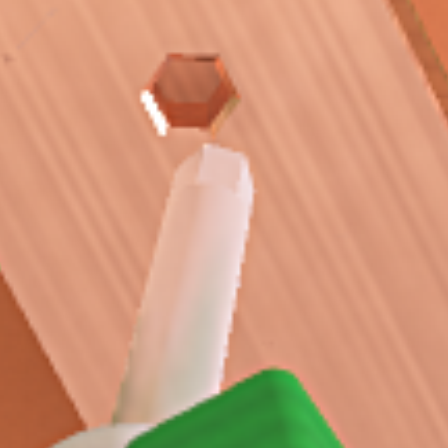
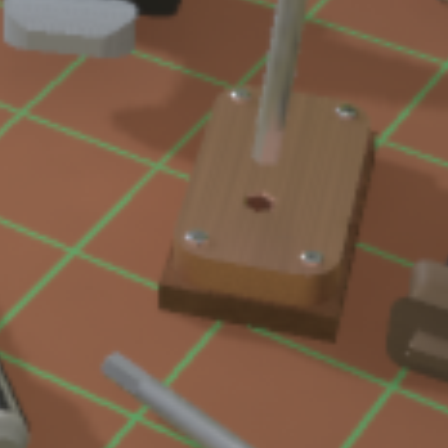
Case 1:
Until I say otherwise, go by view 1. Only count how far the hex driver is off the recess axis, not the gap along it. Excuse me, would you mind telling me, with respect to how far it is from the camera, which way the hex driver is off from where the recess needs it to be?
Too far from the camera

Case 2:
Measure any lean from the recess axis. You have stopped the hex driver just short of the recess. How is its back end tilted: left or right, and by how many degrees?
Left, 5°

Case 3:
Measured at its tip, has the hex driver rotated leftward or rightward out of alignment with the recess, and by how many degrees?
Rightward, 5°

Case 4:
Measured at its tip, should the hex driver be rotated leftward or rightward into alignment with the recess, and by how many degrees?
Leftward, 5°

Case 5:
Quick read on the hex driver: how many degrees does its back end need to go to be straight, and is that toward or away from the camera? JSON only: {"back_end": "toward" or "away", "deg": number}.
{"back_end": "away", "deg": 2}

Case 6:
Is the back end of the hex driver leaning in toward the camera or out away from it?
toward

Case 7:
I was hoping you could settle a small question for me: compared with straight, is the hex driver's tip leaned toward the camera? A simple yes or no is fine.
No

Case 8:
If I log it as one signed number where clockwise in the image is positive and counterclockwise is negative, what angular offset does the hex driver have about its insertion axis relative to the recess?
12°

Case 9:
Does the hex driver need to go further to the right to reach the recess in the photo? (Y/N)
N
